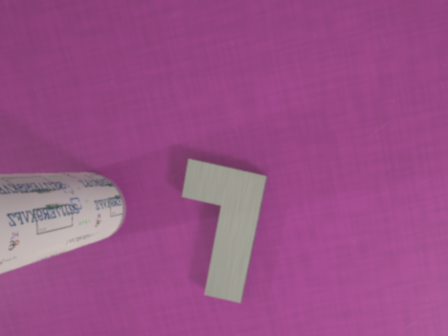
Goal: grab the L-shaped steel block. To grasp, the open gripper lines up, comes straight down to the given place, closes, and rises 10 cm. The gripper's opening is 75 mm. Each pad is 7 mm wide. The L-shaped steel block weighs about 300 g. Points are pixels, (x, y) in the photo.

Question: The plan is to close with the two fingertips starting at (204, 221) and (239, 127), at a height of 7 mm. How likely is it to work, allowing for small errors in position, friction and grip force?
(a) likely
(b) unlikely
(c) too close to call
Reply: a
